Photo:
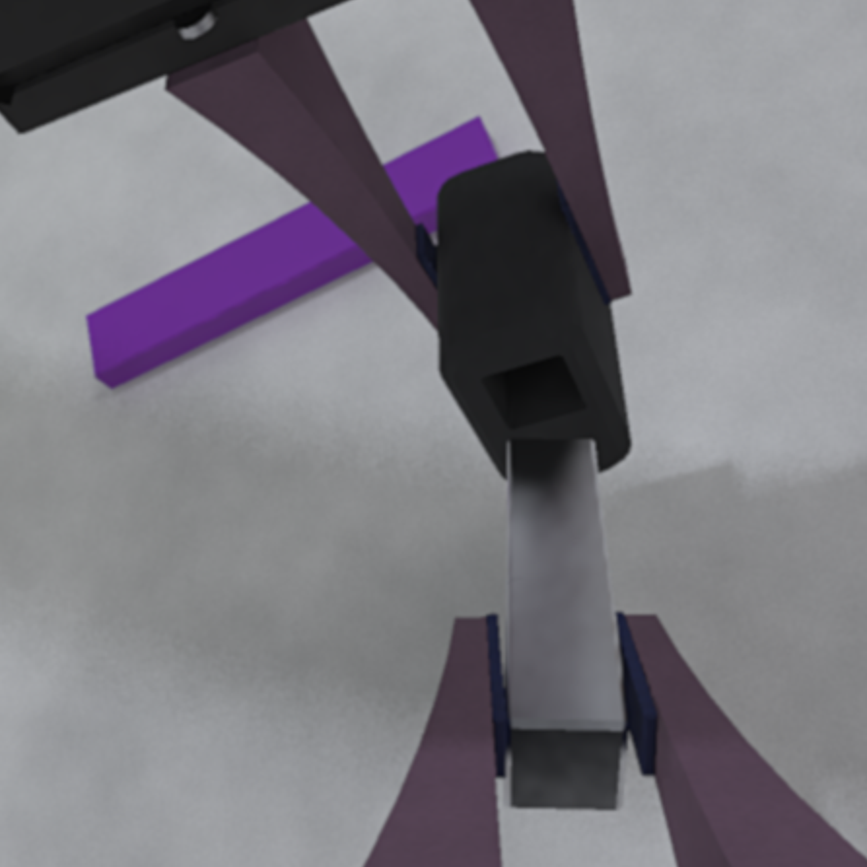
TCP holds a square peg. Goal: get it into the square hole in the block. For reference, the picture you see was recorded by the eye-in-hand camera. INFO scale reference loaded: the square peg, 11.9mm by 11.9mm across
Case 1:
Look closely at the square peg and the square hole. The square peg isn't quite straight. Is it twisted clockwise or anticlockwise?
clockwise

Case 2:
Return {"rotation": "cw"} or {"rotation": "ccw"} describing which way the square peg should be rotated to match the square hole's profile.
{"rotation": "ccw"}

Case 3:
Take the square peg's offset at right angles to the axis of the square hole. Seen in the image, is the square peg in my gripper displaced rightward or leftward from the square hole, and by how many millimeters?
Rightward, 1.1 mm

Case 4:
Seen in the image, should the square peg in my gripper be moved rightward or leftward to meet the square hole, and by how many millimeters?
Leftward, 1.1 mm

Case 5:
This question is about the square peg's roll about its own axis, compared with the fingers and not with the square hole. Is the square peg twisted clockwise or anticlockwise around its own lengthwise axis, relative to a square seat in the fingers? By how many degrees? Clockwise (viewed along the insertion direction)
0 degrees

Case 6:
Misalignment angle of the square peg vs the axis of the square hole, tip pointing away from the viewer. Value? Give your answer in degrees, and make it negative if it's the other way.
21

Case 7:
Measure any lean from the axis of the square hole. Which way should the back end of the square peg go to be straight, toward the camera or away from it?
Away from the camera, by 21°.

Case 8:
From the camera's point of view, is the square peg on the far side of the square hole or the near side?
The far side

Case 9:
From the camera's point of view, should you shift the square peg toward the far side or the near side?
The near side
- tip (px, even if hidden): [549, 474]
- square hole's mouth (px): [534, 393]
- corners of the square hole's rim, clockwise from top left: [479, 378], [561, 353], [587, 408], [509, 430]
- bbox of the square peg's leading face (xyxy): [511, 440, 589, 506]
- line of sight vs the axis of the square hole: 47 degrees
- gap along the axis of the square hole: 10.6 mm
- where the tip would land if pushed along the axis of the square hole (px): [544, 417]
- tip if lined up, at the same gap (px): [539, 450]
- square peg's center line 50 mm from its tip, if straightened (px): [580, 817]
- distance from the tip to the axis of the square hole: 5.4 mm
